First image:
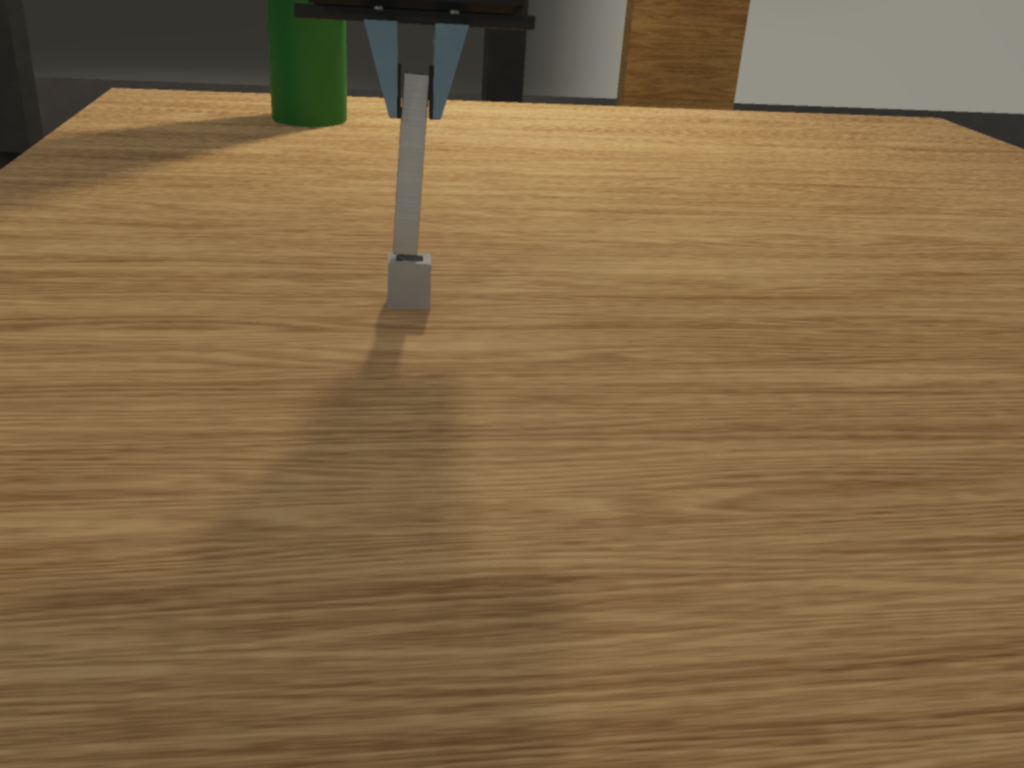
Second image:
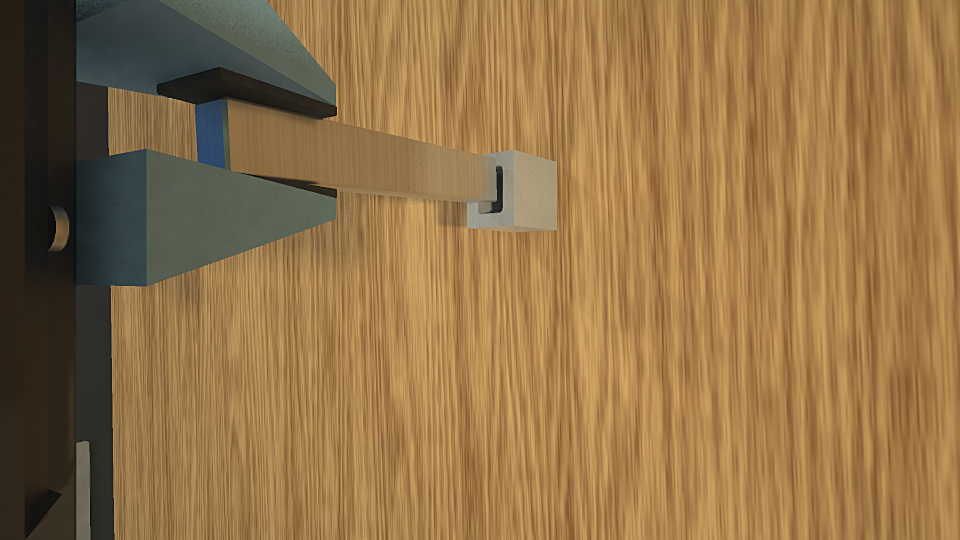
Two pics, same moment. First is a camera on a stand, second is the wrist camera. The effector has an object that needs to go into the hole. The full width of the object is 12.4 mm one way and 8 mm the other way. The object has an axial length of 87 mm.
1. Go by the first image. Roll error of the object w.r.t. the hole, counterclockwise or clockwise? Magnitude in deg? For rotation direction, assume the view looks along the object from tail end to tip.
0°
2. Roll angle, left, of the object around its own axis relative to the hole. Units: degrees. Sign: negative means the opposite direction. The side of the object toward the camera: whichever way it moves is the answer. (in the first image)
0
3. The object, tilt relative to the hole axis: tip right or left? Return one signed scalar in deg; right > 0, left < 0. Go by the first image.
-3
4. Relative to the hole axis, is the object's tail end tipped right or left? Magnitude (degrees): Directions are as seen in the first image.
right, 3°
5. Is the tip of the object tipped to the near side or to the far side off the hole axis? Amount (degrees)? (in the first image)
near side, 7°
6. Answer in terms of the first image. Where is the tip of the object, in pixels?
(404, 253)
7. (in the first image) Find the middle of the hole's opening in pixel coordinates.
(409, 258)
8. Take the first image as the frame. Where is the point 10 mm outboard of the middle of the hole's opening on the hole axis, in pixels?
(409, 238)
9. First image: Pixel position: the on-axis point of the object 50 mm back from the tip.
(411, 152)
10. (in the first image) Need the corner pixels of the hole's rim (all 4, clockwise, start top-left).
(396, 254), (422, 255), (422, 261), (396, 260)
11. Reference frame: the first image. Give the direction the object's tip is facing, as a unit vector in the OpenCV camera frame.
[-0.10, 0.94, 0.31]
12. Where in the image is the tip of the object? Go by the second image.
(485, 181)
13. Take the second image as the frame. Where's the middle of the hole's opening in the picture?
(489, 190)
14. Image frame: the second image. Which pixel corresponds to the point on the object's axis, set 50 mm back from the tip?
(367, 162)
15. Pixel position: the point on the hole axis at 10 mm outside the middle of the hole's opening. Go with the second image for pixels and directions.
(467, 186)
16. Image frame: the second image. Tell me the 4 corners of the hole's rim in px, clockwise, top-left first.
(477, 169), (502, 165), (502, 212), (477, 213)
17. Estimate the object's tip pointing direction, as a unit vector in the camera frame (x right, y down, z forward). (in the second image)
[0.51, -0.05, 0.86]
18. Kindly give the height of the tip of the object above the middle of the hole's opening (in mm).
2 mm
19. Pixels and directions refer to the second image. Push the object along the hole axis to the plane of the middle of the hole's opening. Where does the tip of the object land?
(489, 181)
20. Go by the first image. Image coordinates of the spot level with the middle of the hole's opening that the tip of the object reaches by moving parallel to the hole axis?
(404, 257)
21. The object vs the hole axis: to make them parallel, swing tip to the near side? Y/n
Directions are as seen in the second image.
yes
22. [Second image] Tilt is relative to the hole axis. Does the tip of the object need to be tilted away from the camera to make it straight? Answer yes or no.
no
